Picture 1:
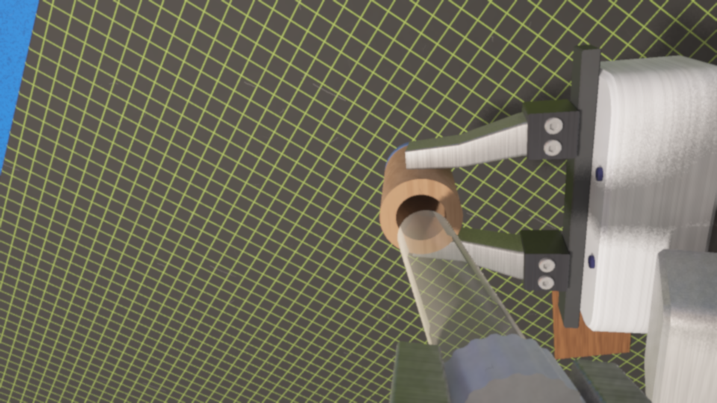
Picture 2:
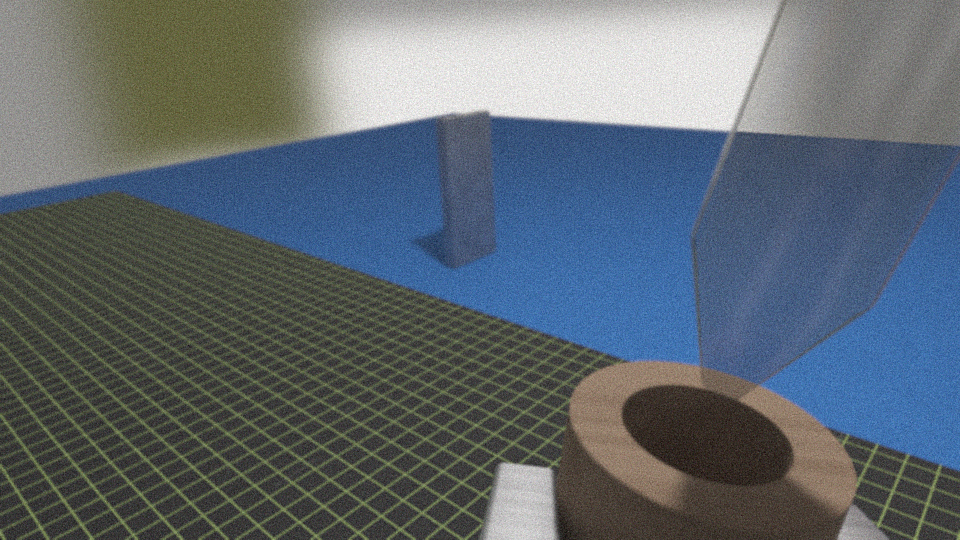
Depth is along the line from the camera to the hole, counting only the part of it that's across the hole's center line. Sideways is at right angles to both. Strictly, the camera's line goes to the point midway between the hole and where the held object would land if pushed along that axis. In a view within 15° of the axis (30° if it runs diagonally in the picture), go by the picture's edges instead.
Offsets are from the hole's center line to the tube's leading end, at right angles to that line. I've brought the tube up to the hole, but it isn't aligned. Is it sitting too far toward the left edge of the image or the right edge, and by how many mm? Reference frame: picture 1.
The left edge, 1.4 mm
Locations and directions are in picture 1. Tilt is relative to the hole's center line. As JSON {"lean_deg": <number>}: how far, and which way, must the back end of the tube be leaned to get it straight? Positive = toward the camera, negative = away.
{"lean_deg": -6}
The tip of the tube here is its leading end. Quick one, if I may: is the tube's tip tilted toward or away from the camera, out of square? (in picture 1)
Away
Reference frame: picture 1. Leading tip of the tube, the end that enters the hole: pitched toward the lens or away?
Away
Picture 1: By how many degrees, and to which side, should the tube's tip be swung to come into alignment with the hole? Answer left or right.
8 degrees, right
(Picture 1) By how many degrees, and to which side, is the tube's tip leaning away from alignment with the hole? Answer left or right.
8 degrees, left
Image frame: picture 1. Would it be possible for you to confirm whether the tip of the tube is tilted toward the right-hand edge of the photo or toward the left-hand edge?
It is tilted toward the left-hand edge.
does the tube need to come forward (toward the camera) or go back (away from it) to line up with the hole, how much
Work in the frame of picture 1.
back, 1.2 mm
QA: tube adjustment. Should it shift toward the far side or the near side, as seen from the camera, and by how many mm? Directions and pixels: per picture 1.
Far side, 1.2 mm
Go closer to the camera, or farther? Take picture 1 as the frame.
Farther.
